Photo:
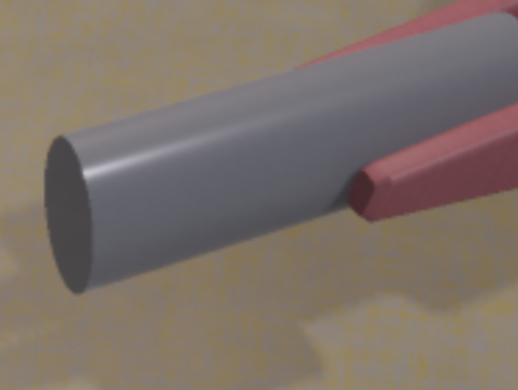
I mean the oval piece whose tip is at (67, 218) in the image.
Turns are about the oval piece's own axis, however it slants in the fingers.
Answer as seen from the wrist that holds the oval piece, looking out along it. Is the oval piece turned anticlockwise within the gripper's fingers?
No
